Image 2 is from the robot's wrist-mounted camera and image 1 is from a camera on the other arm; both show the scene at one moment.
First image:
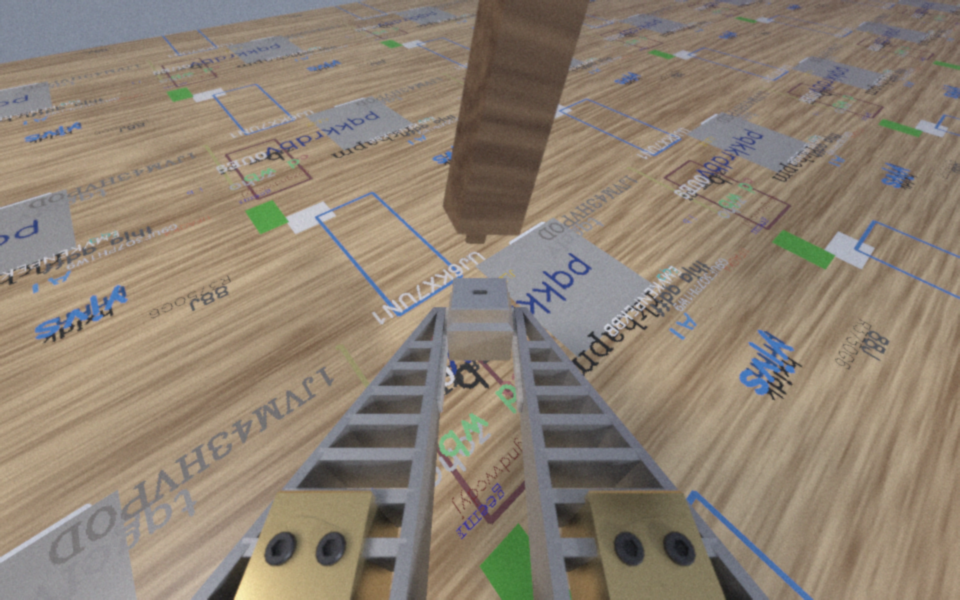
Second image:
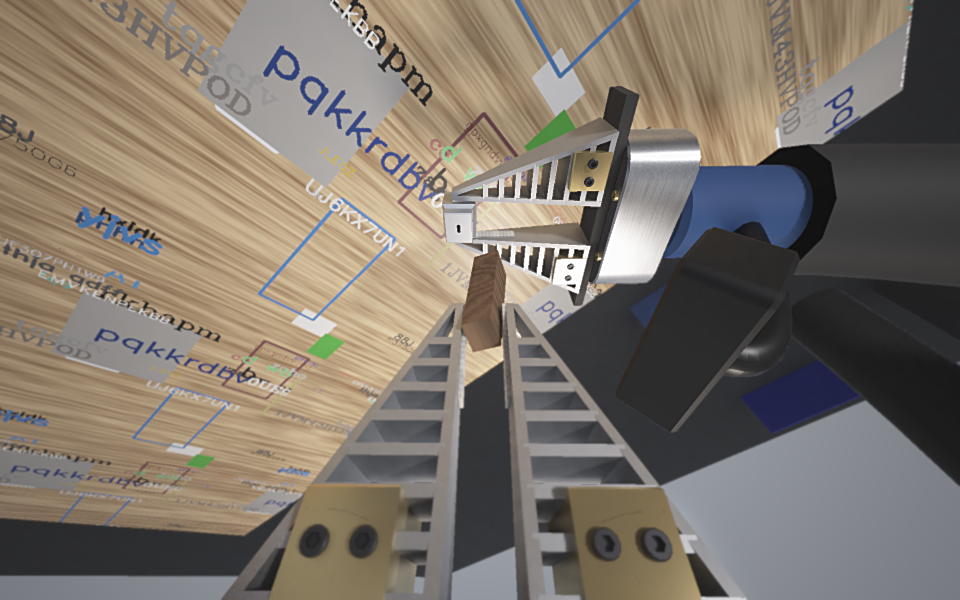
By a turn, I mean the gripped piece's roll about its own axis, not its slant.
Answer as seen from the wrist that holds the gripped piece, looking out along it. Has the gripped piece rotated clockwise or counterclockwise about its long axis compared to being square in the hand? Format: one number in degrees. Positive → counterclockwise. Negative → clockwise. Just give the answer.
19

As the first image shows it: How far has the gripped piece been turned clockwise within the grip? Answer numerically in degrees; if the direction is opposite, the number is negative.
-19

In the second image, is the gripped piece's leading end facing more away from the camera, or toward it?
Away
